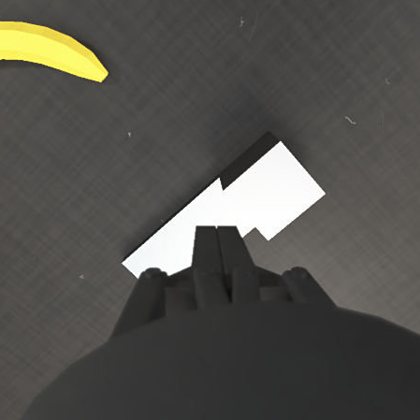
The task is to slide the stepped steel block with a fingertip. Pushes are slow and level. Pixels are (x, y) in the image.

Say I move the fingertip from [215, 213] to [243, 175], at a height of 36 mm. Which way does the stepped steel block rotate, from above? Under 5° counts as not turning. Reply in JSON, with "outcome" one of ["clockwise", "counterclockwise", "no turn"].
{"outcome": "clockwise"}
